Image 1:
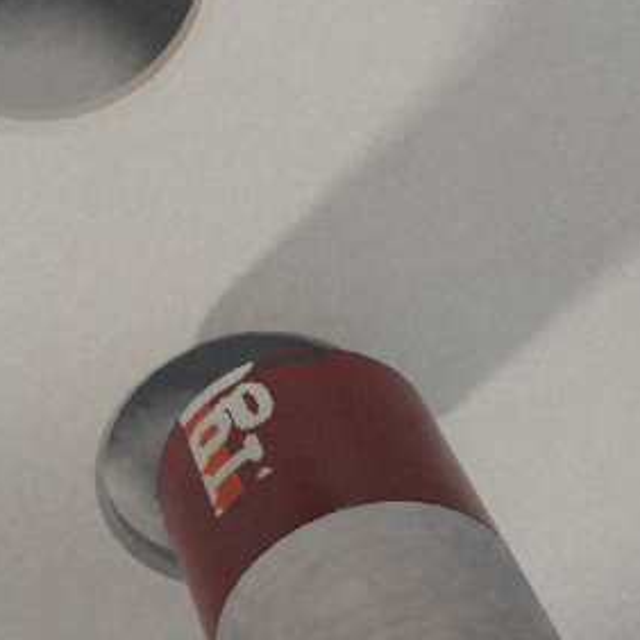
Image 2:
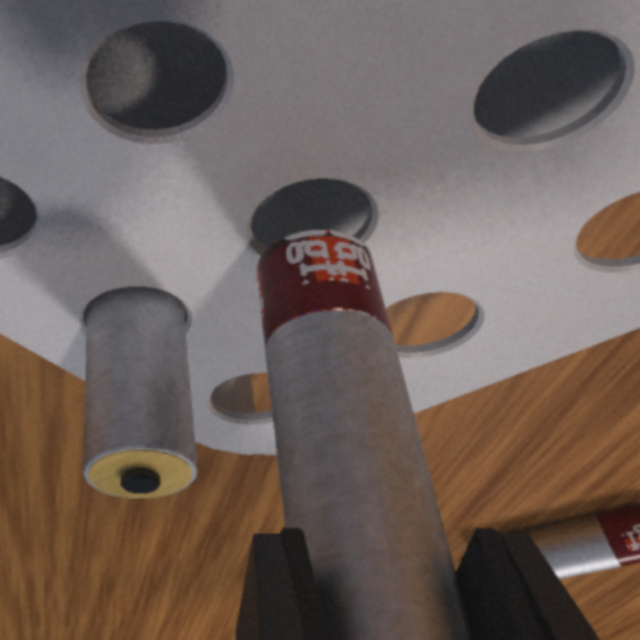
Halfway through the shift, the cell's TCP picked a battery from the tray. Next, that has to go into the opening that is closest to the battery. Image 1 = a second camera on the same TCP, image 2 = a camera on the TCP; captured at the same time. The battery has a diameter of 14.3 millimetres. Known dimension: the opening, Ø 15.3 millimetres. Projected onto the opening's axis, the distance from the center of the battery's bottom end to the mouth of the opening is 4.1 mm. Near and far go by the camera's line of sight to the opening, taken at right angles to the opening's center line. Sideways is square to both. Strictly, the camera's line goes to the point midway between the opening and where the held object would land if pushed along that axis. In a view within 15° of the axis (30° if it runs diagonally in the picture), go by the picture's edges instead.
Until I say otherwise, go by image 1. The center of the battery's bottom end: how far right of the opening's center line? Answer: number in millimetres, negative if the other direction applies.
2.2
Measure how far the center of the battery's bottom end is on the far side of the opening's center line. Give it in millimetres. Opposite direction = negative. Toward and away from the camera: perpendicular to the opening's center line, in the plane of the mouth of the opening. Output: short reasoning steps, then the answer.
Image 1: tip at (294, 462), opening at (249, 464)
Image 2: tip at (313, 266), opening at (311, 225)
Let g be the gap along the axis, d the offset away from image 1's camera, and s the offset to the right in image 1
s ≈ 2.2 mm
In image 1 it looks 0.6 mm out along the axis: 0.61 g + 0.79 d - 0.01 s = 0.6
In image 2 it looks 5.1 mm out along the axis: 0.75 g - 0.61 d + 0.25 s = 5.1
Solving: g = 4.1 mm, d = -2.4 mm
=> -2.4
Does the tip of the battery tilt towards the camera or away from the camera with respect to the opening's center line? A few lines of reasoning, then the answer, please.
If it were straight, the battery would be seen about 38° from end-on
It's seen about 40° from end-on
Its rear end leans 40 - 38 = 2° away from the camera, so its tip points towards the camera
=> towards
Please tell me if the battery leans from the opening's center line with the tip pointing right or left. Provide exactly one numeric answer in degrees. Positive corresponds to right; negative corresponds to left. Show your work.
Tip at (294, 462)
10 mm back along its center line: (354, 594)
If it were straight, that would be at (346, 589)
The difference has a component of 6.1 px right
At about 21.93 px/mm, that's 6.1 / 21.93 = 0.3 mm
Its rear end leans asin(0.3 / 10) = 2° that way, so its tip points left
=> -2
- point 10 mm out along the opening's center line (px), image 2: (328, 287)
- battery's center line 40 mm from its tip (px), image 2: (378, 613)
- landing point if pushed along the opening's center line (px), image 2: (307, 241)
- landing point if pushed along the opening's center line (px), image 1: (275, 416)
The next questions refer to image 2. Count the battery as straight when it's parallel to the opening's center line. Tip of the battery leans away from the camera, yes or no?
Yes
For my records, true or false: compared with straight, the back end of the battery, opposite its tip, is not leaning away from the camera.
True
